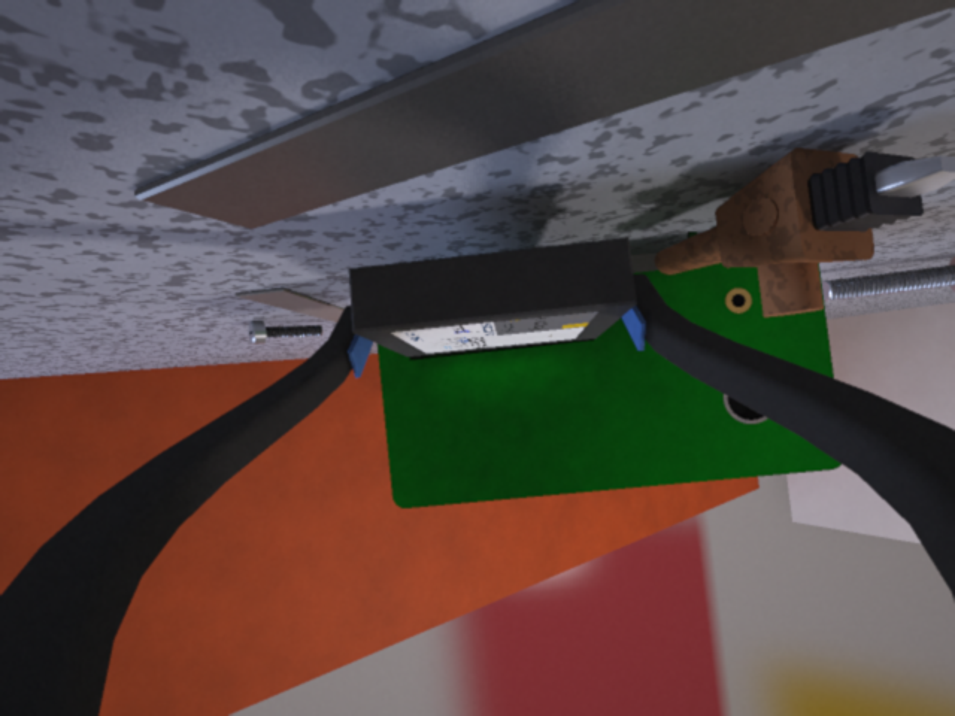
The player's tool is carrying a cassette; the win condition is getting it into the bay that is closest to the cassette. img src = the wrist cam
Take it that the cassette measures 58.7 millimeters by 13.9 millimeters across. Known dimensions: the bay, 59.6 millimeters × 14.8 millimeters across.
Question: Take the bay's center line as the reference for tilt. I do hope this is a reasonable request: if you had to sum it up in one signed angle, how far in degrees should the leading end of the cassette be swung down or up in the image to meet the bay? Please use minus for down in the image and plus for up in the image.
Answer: +4°
